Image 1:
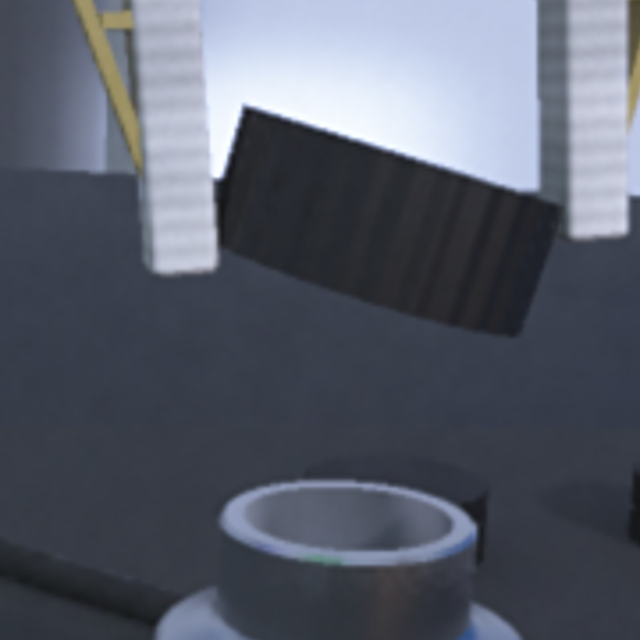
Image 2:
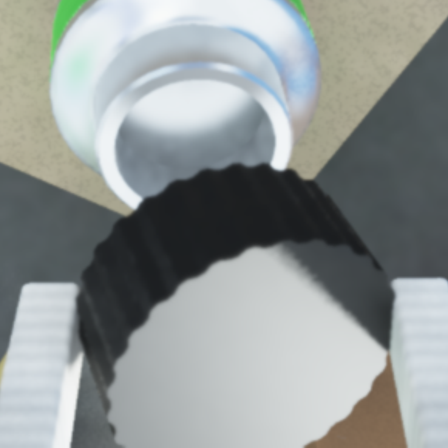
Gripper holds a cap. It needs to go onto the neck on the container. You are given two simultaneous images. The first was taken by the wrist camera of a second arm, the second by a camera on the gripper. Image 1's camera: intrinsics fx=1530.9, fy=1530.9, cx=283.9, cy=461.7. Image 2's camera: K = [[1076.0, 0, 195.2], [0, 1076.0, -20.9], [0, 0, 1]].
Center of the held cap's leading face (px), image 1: x=362, y=283
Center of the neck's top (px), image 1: x=348, y=516
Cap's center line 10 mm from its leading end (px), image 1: x=391, y=193
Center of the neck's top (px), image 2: x=195, y=148
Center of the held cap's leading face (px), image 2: x=214, y=281
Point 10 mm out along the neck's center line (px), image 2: x=201, y=192
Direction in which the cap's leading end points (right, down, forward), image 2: [-0.34, -0.44, 0.83]
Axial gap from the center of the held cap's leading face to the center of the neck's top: 26.6 mm
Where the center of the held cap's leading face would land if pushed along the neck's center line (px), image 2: x=195, y=149
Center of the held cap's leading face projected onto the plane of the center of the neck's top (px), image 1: x=348, y=517
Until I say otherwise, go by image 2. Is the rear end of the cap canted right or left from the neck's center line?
Right
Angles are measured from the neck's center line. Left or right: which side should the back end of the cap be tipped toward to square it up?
Left
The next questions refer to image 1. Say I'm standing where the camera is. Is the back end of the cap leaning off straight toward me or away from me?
Away
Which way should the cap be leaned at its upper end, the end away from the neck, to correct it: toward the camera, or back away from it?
Toward the camera
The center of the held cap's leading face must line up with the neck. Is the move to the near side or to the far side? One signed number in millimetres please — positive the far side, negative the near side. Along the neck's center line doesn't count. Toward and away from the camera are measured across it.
0.2
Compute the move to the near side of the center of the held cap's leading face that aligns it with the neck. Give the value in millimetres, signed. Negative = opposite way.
-0.2
